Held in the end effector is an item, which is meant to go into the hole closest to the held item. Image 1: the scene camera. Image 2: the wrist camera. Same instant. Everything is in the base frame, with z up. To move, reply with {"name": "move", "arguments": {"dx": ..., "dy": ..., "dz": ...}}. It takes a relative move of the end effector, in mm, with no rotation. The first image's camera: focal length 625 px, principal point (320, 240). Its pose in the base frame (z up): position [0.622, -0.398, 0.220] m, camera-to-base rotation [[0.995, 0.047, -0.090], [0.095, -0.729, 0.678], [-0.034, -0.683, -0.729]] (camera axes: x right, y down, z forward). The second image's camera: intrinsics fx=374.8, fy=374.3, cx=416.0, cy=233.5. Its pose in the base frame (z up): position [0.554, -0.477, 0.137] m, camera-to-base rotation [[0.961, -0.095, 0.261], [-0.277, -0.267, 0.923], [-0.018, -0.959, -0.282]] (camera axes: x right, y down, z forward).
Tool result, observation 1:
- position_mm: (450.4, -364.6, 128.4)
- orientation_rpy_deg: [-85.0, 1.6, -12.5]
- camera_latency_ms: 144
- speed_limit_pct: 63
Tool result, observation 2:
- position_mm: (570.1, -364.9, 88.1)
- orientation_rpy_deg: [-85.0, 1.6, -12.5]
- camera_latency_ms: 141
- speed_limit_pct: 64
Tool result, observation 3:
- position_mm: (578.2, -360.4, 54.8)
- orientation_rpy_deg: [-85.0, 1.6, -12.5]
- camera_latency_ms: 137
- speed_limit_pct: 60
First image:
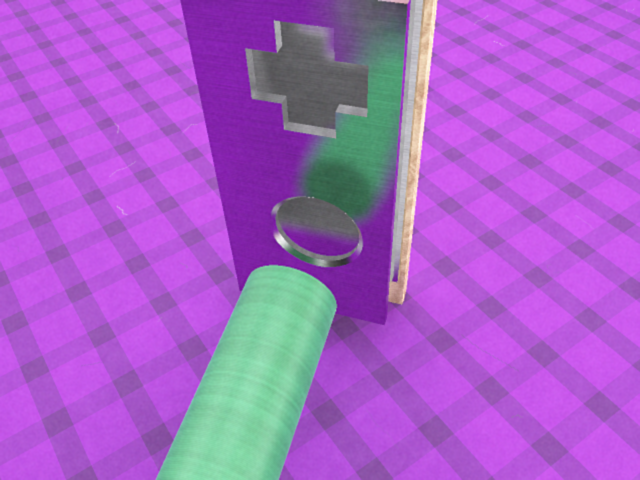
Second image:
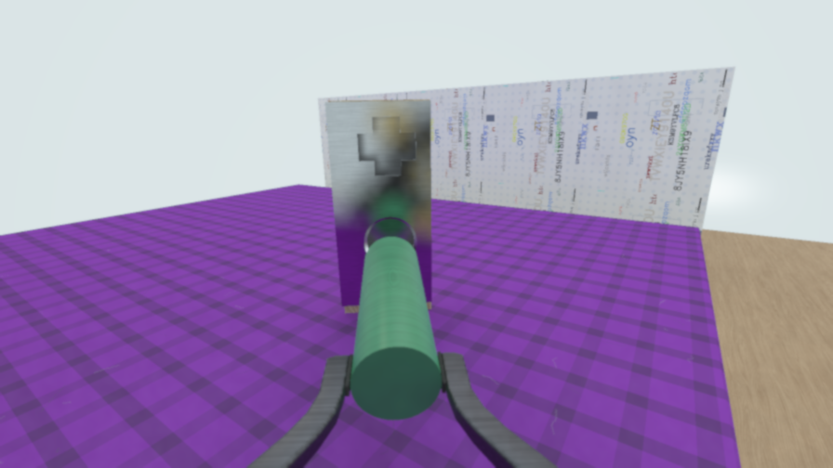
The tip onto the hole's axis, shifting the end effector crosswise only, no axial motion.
{"name": "move", "arguments": {"dx": -0.2, "dy": 0.0, "dz": 3.2}}
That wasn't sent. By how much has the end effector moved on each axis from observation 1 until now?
(127.8, 4.2, -73.6)
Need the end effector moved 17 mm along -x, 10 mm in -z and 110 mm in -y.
{"name": "move", "arguments": {"dx": -17.0, "dy": -110.0, "dz": -10.0}}
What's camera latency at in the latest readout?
137 ms
